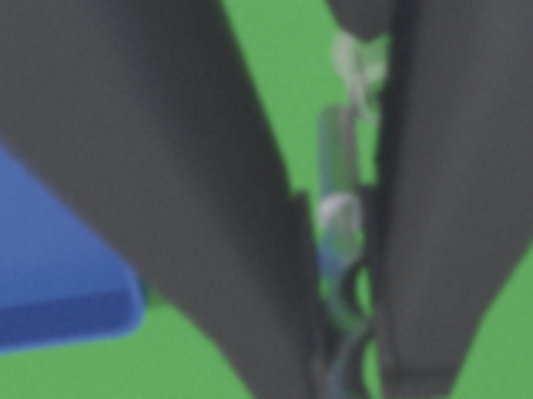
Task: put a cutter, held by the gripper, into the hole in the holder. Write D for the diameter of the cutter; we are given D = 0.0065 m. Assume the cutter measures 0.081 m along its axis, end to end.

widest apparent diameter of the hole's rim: 43 px
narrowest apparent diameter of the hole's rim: 39 px

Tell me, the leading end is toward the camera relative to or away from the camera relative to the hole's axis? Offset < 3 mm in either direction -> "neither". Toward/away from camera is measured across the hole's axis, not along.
neither

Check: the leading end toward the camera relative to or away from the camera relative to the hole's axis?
away

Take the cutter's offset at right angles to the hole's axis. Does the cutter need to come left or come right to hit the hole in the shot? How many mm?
Right, 8.8 mm

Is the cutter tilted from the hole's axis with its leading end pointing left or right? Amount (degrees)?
2.0 deg right

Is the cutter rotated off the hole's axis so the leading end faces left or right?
right
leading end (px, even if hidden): (336, 119)

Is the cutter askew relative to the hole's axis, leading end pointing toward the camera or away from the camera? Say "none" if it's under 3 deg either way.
none

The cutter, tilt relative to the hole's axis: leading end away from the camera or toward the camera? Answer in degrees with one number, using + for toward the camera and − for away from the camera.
-1.1
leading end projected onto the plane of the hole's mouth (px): (336, 119)
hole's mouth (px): (385, 96)
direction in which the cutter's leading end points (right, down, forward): [0.00, -0.60, 0.80]
